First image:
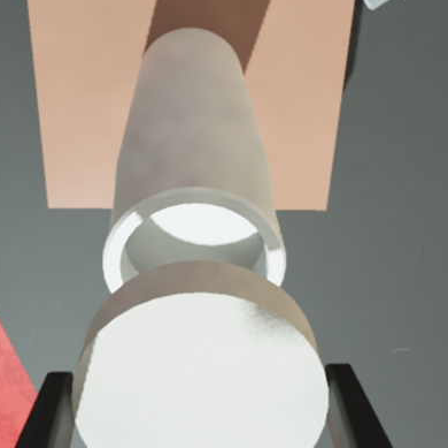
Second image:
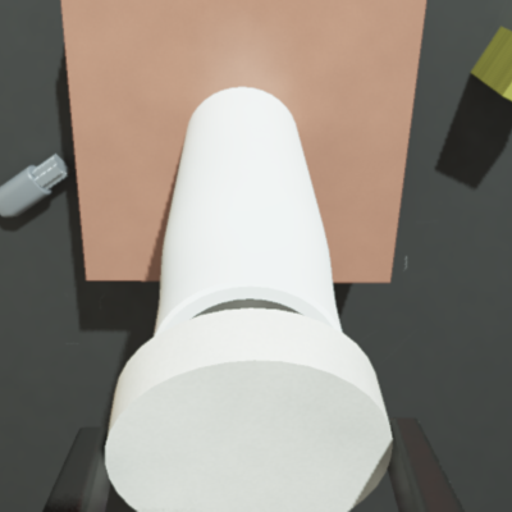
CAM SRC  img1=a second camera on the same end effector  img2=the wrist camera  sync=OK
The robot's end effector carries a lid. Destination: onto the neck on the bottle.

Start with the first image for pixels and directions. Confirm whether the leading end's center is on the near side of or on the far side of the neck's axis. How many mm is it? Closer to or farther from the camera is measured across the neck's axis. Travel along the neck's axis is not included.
Far side, 9.0 mm

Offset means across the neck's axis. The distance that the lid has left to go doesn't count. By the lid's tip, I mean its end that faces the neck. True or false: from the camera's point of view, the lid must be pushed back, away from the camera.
False

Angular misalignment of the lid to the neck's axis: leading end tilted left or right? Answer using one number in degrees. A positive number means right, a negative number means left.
1

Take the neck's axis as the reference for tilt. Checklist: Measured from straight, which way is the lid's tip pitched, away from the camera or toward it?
The tip is pitched 7° away from the camera.

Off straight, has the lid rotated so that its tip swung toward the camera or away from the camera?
Away from the camera
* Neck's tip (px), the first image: (194, 267)
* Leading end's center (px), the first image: (199, 362)
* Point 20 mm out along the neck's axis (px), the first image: (196, 330)
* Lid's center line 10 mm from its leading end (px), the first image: (199, 398)
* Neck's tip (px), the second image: (248, 364)
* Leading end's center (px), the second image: (247, 404)
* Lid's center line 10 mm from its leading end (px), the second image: (249, 452)
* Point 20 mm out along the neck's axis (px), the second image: (250, 437)
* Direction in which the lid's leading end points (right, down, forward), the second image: [-0.04, -0.47, 0.88]
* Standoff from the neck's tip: 20.2 mm
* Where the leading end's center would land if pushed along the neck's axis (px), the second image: (245, 333)
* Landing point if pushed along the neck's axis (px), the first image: (197, 296)

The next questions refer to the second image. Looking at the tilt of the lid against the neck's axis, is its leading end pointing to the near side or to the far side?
Near side

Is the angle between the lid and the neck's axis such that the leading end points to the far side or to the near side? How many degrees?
Near side, 7 degrees
